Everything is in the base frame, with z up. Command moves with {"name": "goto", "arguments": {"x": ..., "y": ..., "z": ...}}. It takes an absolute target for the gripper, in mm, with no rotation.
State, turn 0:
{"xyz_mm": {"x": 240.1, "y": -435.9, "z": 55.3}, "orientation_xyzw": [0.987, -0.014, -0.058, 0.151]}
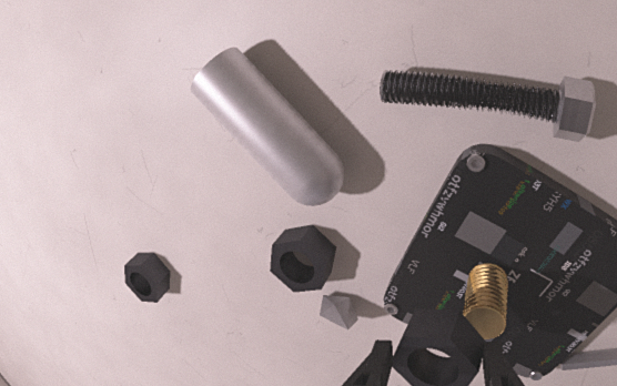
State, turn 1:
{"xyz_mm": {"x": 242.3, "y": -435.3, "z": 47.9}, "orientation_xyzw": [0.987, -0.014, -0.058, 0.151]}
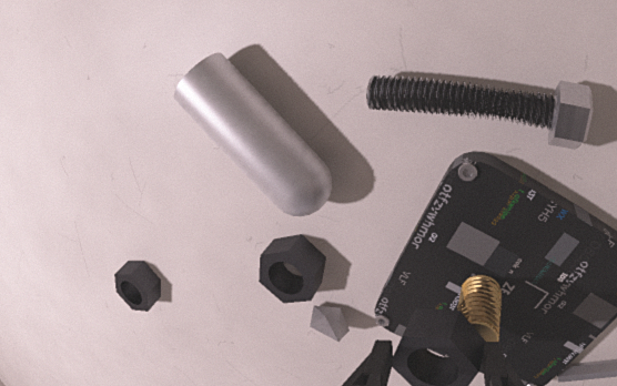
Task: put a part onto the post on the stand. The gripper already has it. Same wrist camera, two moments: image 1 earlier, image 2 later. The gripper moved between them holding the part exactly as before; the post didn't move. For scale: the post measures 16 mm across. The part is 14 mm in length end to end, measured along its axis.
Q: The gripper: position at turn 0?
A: {"x": 240.1, "y": -435.9, "z": 55.3}
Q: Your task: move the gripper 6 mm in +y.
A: {"name": "goto", "arguments": {"x": 242.3, "y": -429.3, "z": 47.9}}
